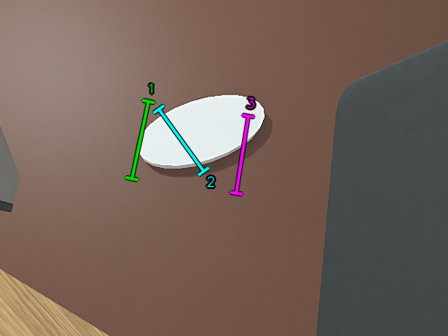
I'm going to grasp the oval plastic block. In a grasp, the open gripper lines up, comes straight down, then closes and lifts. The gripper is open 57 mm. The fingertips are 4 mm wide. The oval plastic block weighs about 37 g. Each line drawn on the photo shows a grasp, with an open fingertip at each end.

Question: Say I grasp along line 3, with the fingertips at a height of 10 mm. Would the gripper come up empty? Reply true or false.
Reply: true
